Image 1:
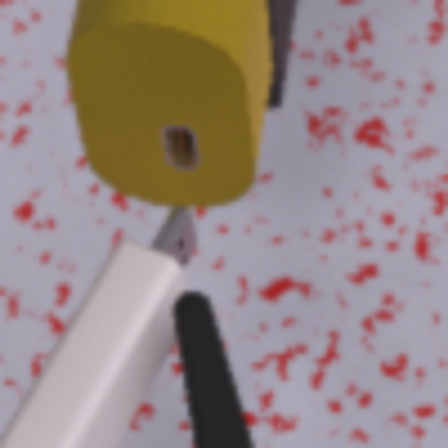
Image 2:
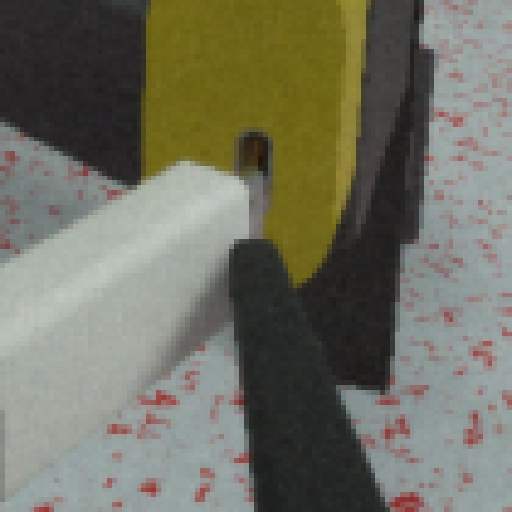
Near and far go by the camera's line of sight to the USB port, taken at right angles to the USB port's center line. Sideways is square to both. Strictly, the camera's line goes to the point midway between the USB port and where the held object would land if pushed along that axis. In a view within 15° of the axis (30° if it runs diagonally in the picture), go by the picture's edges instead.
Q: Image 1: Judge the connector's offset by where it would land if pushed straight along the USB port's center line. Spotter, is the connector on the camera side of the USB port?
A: Yes
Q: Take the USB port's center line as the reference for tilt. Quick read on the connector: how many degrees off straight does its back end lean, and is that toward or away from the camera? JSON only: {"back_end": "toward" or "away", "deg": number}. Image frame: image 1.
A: {"back_end": "away", "deg": 3}
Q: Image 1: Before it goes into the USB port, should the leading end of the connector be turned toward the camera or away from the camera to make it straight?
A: away
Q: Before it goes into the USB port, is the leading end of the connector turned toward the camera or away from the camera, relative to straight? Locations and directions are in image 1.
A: toward
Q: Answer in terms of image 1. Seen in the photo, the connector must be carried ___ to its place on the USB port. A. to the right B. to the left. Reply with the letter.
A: B
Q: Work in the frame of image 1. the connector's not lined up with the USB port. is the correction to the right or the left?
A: to the left
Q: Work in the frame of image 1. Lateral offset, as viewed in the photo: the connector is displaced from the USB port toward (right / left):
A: Right
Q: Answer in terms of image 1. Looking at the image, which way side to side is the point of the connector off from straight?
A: Right
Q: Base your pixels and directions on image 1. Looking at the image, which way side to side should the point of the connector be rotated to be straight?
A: Left
